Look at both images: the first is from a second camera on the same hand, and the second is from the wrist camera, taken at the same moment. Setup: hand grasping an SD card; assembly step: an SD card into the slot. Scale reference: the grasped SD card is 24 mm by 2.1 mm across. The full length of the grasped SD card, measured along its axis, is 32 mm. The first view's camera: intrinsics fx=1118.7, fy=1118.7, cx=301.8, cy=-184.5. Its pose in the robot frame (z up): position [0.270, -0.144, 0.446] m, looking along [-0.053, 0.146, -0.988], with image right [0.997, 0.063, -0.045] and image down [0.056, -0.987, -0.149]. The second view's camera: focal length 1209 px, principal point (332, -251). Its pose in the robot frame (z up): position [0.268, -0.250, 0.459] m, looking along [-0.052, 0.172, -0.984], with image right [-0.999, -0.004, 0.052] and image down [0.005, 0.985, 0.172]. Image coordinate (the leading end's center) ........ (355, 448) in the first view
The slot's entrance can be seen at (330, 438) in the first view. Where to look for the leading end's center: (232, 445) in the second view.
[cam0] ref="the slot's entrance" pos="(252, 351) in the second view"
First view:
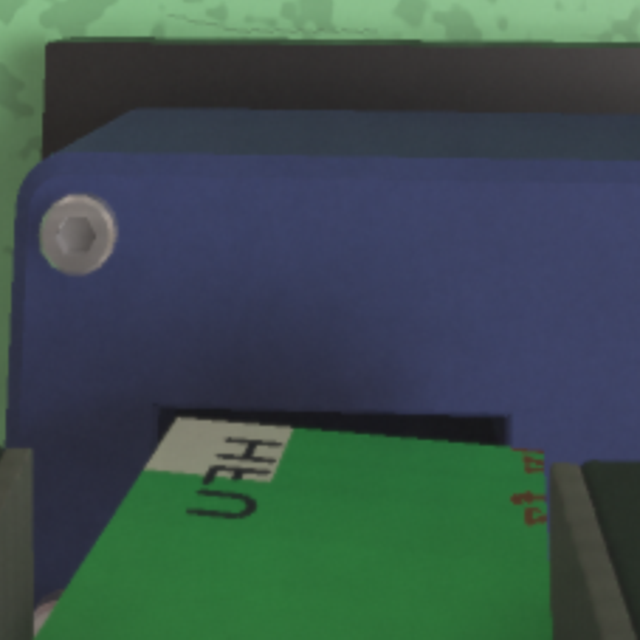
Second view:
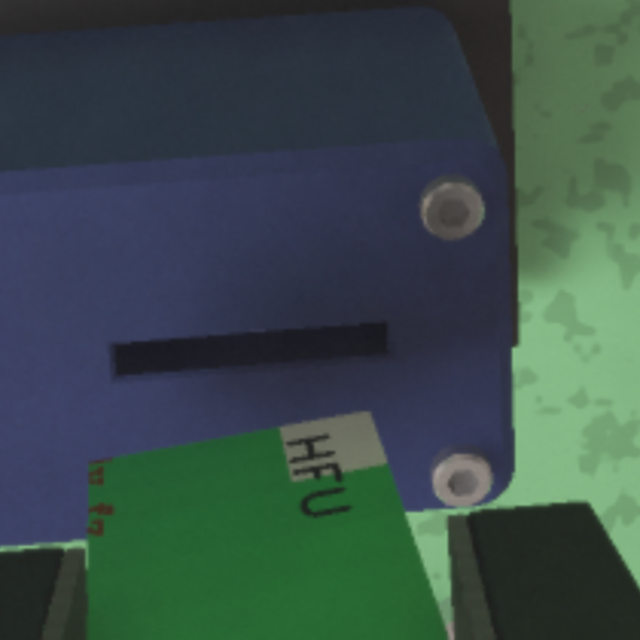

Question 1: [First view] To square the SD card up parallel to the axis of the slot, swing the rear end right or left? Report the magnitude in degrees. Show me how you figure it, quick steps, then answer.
Leading end at (355, 448)
10 mm back along its center line: (330, 534)
If it were straight, that would be at (355, 521)
The difference has a component of 25.0 px left
At about 17.77 px/mm, that's 25.0 / 17.77 = 1.4 mm
Its rear end leans asin(1.4 / 10) = 8° that way, so its leading end points right
Final answer: Right, 8°
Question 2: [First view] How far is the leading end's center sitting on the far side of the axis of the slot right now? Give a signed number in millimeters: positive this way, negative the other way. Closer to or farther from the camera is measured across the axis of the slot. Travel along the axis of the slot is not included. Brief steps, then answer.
The first view: leading end at (355, 448), slot at (330, 438)
The second view: leading end at (232, 445), slot at (252, 351)
Let g be the gap along the axis, d the offset away from the first view's camera, and s the offset to the right in the first view
s ≈ 1.7 mm
In the first view it looks 0.5 mm out along the axis: 0.35 g + 0.94 d - 0.02 s = 0.5
In the second view it looks 7.2 mm out along the axis: 0.59 g - 0.8 d + 0.05 s = 7.2
Solving: g = 8.5 mm, d = -2.6 mm
Final answer: -2.6
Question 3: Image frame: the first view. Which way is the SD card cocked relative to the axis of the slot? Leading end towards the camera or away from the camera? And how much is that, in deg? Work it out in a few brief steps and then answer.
Leading end at (355, 448)
10 mm back along its center line: (330, 534)
If it were straight, that would be at (355, 521)
The difference has a component of 14.9 px away from the camera
At about 19.2 px/mm, that's 14.9 / 19.2 = 0.8 mm
Its rear end leans asin(0.8 / 10) = 5° that way, so its leading end points towards the camera
Final answer: Towards, 5°
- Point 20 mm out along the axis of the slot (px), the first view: (323, 585)
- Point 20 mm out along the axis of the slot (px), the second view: (249, 527)
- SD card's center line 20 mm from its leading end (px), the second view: (263, 634)
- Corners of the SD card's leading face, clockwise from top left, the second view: (88, 460), (368, 409), (370, 431), (90, 483)
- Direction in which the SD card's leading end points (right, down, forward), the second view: [-0.19, -0.09, 0.98]
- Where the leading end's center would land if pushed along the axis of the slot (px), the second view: (235, 378)
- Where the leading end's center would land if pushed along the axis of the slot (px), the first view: (355, 401)
